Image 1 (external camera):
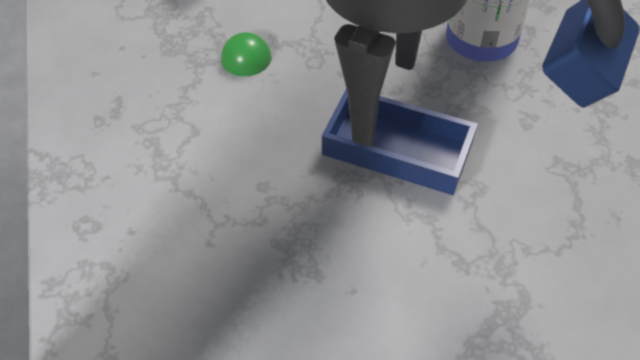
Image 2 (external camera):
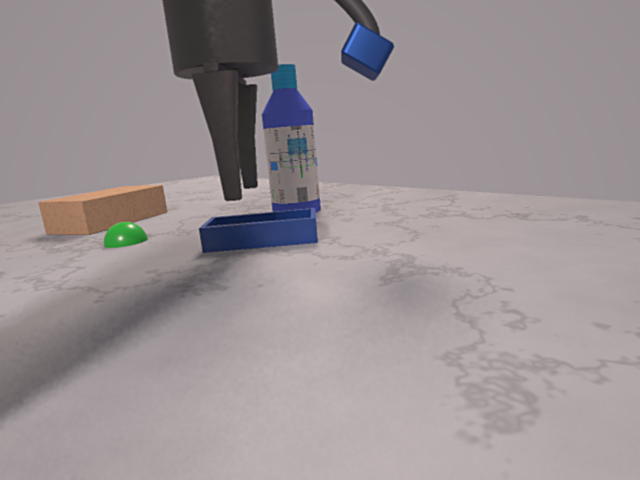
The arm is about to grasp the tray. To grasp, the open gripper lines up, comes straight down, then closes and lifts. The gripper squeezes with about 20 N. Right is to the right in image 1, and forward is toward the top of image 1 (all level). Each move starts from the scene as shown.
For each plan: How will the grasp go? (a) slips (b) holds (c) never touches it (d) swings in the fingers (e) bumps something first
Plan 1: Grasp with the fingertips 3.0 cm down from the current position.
b
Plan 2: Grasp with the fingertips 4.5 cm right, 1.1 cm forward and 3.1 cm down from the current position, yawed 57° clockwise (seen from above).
b
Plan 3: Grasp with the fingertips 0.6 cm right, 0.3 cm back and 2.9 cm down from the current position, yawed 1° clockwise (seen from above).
b
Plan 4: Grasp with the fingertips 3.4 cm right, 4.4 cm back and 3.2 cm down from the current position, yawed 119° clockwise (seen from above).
b
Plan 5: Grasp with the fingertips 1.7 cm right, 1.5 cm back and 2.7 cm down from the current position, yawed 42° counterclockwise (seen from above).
e
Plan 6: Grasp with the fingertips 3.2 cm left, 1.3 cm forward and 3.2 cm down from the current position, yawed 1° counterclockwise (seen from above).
b
